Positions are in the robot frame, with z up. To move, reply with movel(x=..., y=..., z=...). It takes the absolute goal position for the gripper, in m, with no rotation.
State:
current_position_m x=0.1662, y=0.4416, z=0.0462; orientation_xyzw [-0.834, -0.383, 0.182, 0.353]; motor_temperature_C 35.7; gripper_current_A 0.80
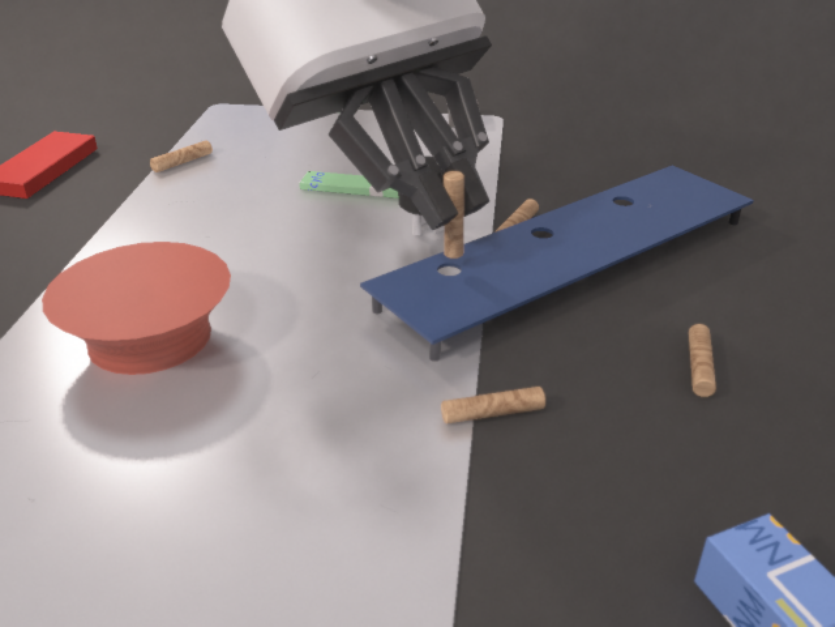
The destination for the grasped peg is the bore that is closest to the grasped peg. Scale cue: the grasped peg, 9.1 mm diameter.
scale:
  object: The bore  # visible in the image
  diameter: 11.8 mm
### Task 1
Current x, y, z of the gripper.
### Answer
x=0.1662, y=0.4416, z=0.0462
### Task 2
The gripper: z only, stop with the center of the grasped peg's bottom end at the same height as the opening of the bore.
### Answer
movel(x=0.1662, y=0.4416, z=0.0379)
